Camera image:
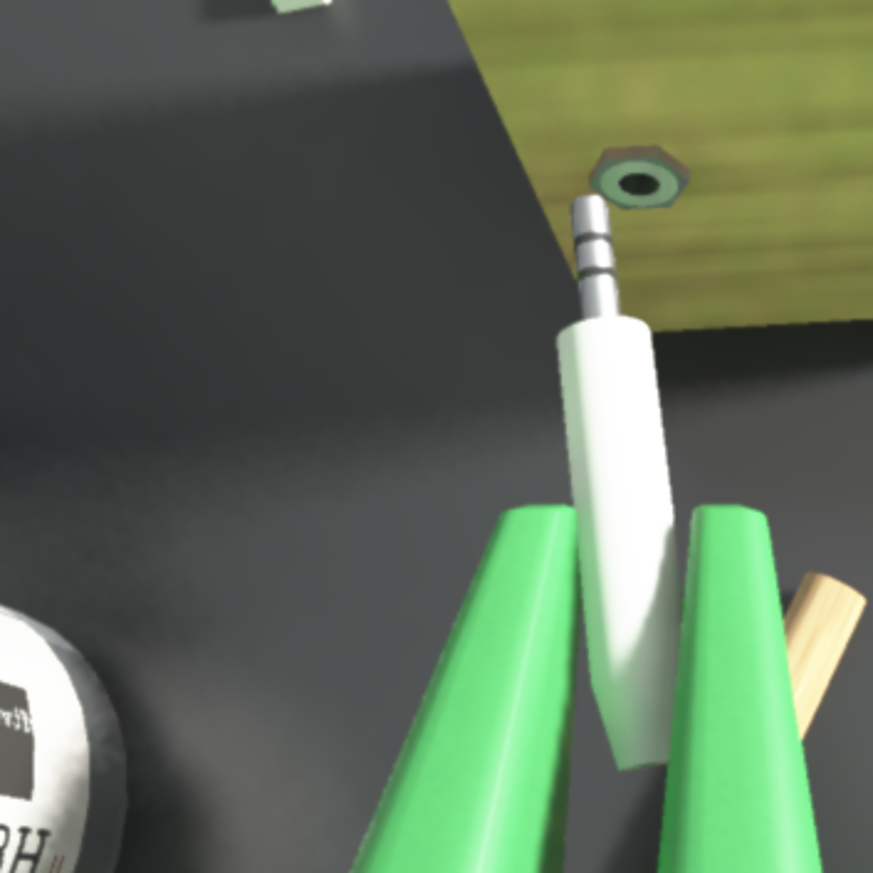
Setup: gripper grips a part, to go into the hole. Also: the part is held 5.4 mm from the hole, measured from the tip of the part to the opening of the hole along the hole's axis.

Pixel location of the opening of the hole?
(639, 184)

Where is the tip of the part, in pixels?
(588, 201)

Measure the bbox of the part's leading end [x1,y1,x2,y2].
[575, 194, 601, 207]

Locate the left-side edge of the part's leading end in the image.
(574, 201)

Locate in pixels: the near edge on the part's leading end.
(588, 194)

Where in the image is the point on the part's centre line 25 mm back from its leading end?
(616, 451)

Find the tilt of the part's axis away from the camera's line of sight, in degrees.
60.6

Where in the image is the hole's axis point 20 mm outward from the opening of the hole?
(634, 362)

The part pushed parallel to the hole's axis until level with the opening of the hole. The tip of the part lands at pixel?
(590, 154)

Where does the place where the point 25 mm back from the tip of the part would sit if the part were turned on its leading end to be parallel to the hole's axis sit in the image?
(575, 445)

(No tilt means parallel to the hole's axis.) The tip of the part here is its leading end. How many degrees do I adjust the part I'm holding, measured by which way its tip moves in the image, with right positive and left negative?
8.0°

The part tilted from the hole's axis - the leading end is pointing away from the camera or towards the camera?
towards

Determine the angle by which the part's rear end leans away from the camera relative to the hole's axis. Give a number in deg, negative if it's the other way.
4.1

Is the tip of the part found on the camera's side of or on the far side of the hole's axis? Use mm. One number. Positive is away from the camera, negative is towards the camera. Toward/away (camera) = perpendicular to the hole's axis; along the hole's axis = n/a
-4.4

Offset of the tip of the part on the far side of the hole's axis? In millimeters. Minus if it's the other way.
-4.4

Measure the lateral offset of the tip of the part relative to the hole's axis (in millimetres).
6.5
